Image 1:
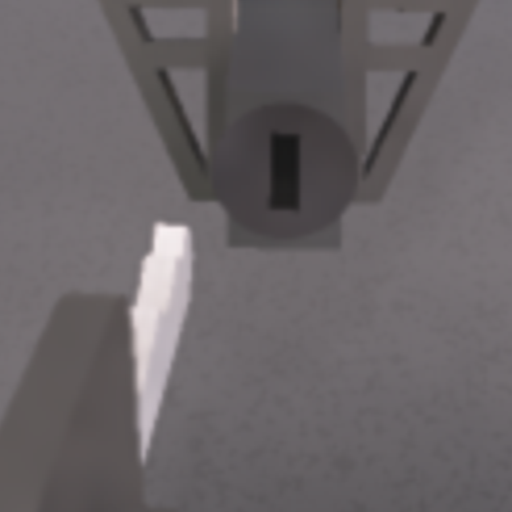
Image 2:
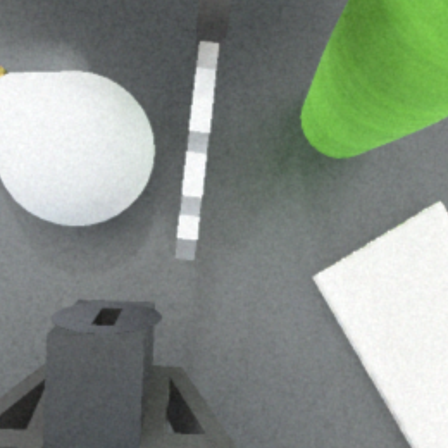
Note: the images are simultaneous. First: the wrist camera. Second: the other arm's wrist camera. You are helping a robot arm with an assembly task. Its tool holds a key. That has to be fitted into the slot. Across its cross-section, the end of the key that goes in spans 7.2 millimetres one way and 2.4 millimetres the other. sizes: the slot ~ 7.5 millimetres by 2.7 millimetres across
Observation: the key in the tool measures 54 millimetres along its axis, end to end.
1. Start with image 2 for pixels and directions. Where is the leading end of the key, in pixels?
(184, 257)
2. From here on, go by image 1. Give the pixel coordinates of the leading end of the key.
(178, 245)
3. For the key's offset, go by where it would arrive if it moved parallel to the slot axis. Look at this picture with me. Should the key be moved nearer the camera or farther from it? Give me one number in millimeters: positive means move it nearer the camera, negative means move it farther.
+4.5 mm
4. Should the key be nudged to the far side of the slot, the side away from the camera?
No
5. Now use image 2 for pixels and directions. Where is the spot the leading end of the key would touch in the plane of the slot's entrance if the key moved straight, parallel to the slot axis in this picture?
(182, 311)
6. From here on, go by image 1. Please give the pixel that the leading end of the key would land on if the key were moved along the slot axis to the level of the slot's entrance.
(184, 208)
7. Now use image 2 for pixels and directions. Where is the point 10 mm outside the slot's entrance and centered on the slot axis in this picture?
(110, 235)
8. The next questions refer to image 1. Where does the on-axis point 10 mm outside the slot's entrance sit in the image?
(283, 224)
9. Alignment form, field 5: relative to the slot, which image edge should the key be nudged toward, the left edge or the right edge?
Right edge
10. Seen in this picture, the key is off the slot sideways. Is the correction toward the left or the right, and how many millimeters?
Toward the right, 8.6 mm
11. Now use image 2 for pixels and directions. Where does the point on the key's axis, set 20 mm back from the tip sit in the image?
(202, 102)
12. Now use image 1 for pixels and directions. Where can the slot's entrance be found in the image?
(284, 172)
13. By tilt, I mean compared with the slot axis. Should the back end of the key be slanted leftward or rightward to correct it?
It should be slanted rightward.
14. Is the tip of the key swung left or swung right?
It's swung right.
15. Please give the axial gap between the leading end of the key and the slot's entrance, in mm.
6.9
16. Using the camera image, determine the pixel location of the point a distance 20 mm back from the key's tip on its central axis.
(135, 379)
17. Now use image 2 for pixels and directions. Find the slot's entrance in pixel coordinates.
(107, 316)
